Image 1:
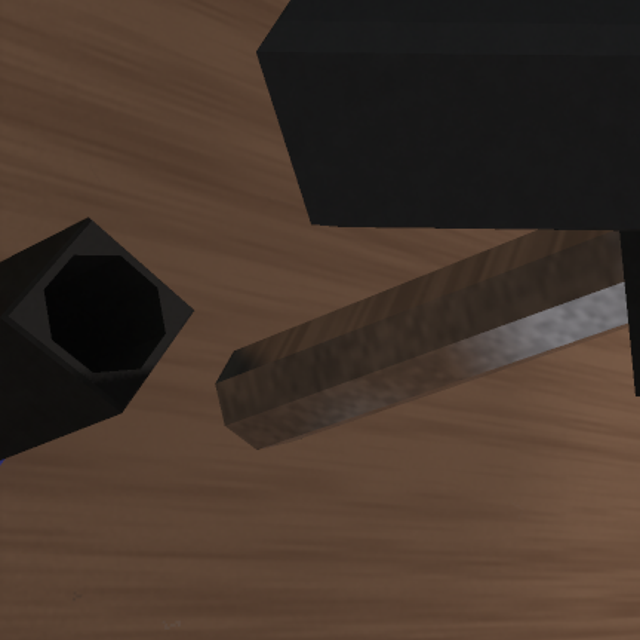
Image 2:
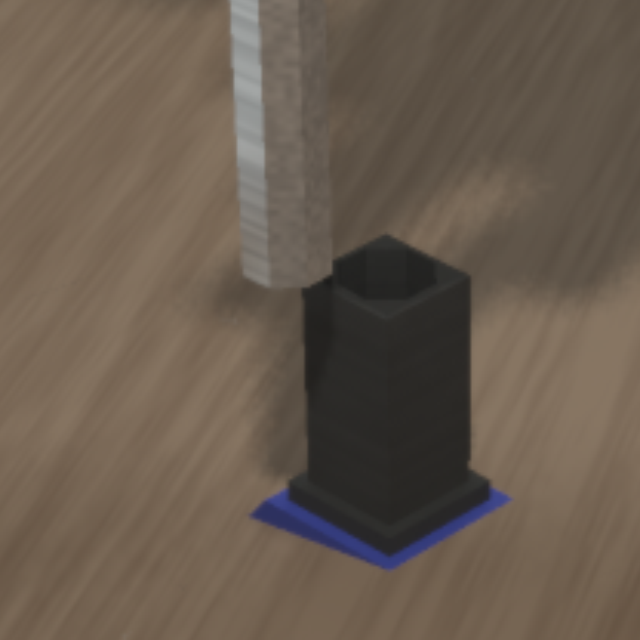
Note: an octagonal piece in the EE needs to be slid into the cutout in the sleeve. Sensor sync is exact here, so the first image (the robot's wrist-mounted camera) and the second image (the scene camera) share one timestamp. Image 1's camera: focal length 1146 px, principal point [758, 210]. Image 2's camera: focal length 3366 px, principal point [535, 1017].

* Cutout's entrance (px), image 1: [107, 312]
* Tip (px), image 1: [262, 397]
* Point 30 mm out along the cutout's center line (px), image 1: [306, 223]
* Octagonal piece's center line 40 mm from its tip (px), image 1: [549, 291]
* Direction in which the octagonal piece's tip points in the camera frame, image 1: [-0.86, 0.32, 0.41]
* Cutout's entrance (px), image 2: [386, 273]
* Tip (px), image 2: [287, 265]
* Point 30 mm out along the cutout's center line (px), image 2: [383, 51]
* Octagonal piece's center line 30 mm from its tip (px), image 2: [278, 34]
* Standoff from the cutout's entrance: 0.74 cm
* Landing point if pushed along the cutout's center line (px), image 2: [288, 318]
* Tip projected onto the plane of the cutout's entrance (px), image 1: [217, 413]
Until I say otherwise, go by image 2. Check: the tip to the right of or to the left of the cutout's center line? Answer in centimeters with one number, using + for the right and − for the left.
-1.23
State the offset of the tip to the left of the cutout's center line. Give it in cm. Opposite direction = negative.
1.23
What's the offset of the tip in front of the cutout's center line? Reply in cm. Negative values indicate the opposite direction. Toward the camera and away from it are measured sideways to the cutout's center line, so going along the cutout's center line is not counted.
1.06
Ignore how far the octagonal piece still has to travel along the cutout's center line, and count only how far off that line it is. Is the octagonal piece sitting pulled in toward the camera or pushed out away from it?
Pulled in toward the camera, 10.6 mm.
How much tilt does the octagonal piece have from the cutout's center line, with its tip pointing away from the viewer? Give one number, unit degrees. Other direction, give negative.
0
